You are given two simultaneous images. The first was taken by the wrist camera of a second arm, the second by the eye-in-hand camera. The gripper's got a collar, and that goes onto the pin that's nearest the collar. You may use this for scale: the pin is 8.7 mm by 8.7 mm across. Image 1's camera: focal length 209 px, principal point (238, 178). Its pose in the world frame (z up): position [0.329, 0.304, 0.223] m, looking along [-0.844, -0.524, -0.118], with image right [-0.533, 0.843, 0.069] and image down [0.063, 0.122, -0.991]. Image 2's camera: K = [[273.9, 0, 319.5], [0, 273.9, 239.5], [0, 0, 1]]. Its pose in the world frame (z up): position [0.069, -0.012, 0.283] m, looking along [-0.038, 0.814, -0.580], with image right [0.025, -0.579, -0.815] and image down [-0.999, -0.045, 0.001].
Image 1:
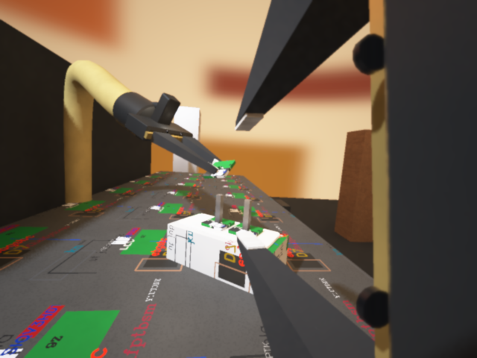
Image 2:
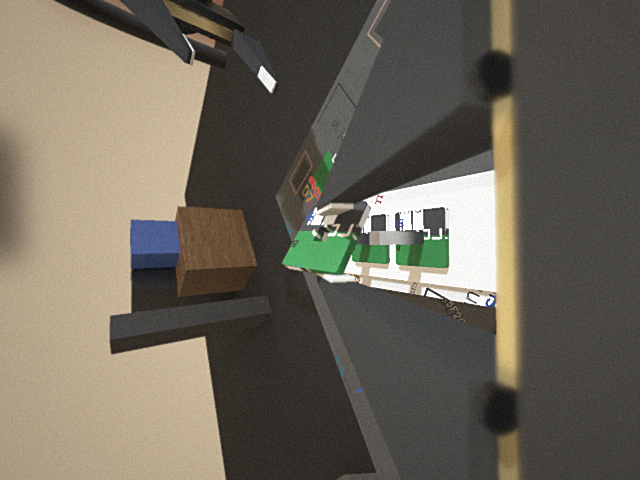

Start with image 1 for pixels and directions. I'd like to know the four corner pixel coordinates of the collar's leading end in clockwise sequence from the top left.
(216, 164), (236, 162), (225, 177), (203, 178)
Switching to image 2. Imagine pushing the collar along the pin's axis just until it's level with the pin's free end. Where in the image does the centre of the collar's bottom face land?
(377, 239)
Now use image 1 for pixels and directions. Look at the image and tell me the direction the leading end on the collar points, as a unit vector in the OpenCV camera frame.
[0.34, 0.80, 0.50]
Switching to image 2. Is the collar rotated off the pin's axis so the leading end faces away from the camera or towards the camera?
Away
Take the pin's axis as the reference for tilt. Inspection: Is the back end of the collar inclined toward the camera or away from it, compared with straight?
The back end is inclined 10° toward the camera.
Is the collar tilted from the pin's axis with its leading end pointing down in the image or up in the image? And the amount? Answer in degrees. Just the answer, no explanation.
Down, 33°
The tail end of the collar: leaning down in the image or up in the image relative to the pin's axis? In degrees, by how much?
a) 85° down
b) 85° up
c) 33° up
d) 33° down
c
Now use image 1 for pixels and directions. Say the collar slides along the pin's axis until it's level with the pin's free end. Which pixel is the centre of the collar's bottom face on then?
(218, 194)
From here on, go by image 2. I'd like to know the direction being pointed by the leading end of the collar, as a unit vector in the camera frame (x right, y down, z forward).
[0.59, 0.54, 0.60]
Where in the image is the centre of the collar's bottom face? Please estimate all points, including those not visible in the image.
(327, 239)
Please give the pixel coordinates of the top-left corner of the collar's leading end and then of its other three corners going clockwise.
(317, 210), (372, 206), (342, 278), (287, 268)
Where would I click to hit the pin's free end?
(374, 237)
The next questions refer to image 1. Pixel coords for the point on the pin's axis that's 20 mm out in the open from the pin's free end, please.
(220, 182)
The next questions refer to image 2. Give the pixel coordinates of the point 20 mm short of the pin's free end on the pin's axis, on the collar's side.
(350, 237)
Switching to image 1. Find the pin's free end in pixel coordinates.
(220, 194)
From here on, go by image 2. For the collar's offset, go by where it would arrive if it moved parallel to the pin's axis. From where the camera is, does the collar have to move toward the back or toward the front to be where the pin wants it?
back
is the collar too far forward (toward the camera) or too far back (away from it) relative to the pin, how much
too far forward, 2.8 mm
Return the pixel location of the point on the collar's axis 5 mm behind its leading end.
(322, 234)
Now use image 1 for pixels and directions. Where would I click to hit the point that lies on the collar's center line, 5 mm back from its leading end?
(219, 168)
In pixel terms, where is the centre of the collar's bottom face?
(220, 170)
